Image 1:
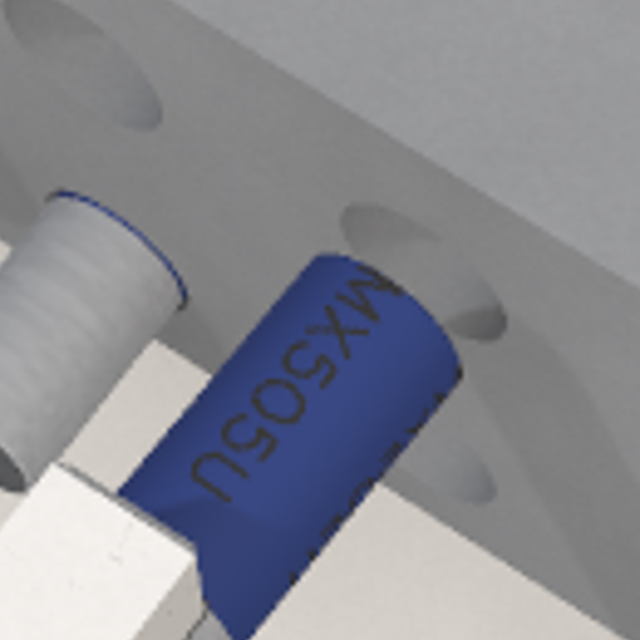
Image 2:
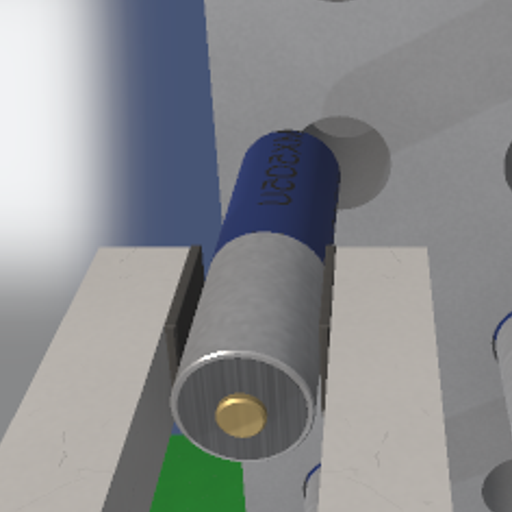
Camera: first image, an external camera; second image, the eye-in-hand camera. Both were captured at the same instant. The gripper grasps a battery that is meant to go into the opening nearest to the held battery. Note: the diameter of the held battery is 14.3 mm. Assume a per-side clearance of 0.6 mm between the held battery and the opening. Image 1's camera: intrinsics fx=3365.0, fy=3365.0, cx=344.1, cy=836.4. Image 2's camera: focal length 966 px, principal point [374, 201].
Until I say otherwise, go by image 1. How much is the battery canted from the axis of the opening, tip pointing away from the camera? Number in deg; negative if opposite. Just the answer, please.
1
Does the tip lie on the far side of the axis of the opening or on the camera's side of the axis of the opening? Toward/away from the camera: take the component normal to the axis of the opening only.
camera's side
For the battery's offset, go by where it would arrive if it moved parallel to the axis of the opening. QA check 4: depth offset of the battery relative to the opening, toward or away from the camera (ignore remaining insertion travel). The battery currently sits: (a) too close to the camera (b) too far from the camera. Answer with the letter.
a
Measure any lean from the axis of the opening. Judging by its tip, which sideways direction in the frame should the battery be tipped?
Left
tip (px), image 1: [388, 318]
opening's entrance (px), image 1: [423, 273]
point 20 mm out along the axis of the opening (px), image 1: [272, 471]
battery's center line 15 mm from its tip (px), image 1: [265, 466]
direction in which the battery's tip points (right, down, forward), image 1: [0.60, -0.76, 0.24]
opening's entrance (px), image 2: [339, 164]
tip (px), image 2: [290, 174]
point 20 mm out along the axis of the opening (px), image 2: [335, 228]
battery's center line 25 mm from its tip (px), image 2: [271, 270]
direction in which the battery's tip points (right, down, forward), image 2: [0.02, -0.49, 0.87]
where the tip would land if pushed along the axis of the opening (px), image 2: [294, 152]
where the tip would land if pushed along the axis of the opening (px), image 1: [443, 245]
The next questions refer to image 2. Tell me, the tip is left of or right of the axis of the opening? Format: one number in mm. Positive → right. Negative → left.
-7
